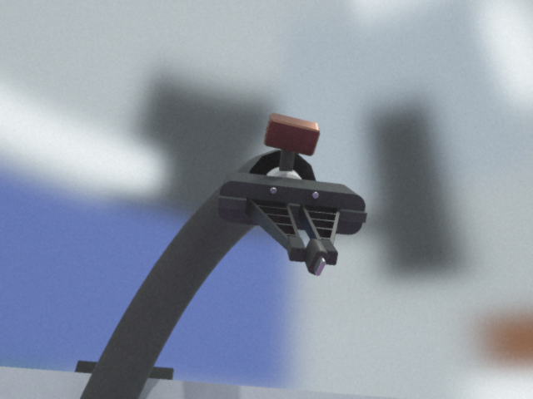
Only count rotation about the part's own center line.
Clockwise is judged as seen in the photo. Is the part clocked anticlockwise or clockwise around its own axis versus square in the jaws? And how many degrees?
Clockwise, 17°
